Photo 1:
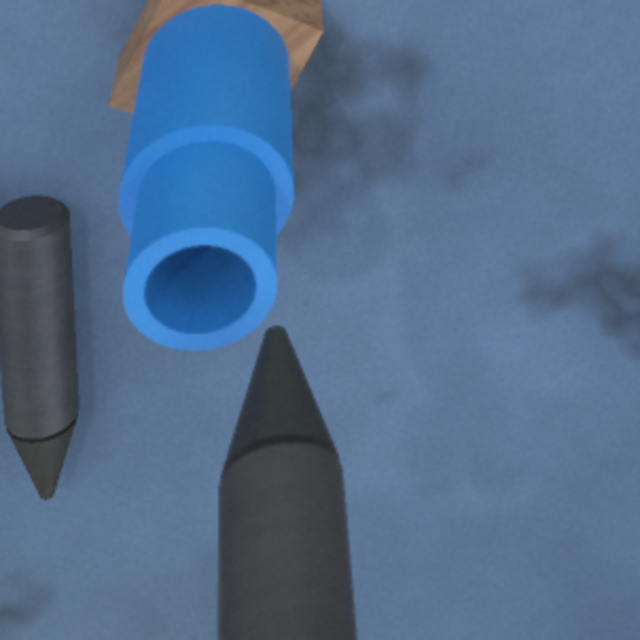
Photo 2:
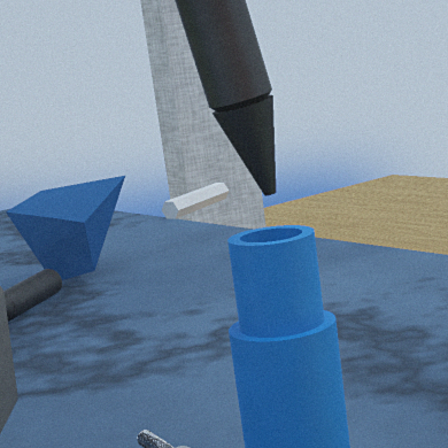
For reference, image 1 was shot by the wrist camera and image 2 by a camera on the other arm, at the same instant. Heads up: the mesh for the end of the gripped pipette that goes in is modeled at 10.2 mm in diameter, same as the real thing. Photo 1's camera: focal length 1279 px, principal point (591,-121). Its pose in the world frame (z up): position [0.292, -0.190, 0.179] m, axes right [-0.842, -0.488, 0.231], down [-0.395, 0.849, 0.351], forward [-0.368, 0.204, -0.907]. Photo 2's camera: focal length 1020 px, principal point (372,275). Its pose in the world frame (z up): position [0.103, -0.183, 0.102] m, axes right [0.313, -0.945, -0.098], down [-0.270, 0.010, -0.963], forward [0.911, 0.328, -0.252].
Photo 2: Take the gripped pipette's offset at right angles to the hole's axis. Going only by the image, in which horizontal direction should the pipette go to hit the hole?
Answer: Leftward
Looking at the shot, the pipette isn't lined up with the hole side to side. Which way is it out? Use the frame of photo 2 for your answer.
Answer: Right
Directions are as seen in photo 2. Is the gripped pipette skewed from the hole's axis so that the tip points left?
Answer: no
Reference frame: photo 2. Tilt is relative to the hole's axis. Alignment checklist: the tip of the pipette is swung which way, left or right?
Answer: right
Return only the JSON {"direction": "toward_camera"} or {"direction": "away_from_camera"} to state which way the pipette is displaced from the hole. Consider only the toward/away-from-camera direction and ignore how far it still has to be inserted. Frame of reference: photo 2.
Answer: {"direction": "toward_camera"}
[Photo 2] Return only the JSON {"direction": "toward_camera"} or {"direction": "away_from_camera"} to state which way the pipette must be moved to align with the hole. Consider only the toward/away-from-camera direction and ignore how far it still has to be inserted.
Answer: {"direction": "away_from_camera"}
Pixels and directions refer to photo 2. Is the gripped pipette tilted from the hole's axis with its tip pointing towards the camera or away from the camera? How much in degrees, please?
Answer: away, 1°
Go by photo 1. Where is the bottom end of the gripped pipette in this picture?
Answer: (275,332)
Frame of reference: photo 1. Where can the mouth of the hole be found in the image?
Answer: (200,290)
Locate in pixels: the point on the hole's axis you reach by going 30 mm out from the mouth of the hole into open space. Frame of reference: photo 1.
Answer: (183,528)
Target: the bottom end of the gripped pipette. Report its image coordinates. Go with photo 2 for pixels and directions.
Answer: (270,194)
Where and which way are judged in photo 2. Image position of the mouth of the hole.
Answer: (271,235)
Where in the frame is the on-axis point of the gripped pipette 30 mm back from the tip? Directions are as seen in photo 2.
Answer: (214,13)
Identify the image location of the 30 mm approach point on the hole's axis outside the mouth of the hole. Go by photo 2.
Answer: (248,59)
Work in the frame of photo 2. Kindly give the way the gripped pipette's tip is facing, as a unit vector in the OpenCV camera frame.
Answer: [0.26, 0.92, 0.29]
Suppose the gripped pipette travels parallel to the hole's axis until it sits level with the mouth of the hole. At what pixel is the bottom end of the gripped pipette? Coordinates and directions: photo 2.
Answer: (276,243)
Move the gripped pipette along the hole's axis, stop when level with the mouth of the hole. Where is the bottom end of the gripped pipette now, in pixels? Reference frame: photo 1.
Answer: (274,278)
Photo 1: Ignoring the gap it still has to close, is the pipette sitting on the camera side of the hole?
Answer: Yes
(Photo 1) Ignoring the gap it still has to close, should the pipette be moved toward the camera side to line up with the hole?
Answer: No
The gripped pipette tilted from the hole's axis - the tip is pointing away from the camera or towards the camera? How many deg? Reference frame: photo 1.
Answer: towards, 10°
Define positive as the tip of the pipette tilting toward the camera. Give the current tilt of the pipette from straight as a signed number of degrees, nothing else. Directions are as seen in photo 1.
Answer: 10
